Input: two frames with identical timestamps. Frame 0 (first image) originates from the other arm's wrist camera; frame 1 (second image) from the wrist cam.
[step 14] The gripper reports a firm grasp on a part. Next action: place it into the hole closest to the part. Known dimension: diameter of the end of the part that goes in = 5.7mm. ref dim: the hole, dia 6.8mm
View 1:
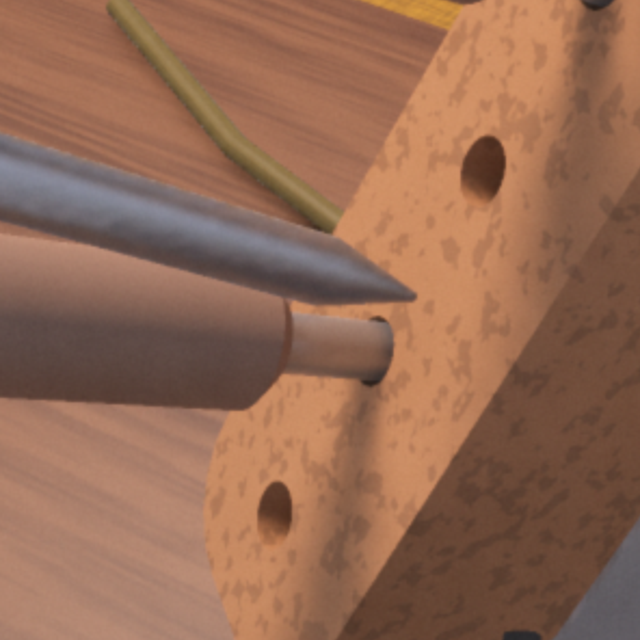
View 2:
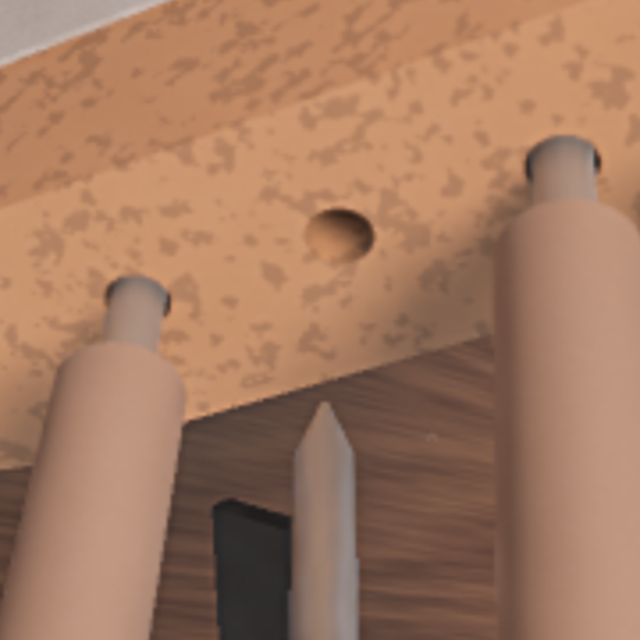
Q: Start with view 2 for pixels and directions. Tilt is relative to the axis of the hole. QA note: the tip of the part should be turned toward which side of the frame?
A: Right
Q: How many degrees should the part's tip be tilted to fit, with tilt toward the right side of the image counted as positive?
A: 3°
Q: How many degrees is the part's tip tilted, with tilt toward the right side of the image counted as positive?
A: -3°
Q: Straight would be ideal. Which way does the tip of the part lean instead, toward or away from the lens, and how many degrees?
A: Away from the lens, 7°
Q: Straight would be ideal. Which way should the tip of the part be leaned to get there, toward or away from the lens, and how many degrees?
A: Toward the lens, 7°
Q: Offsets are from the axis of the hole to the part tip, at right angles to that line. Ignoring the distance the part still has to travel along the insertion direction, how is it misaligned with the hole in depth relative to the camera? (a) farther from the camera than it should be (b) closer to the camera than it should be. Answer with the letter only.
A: a
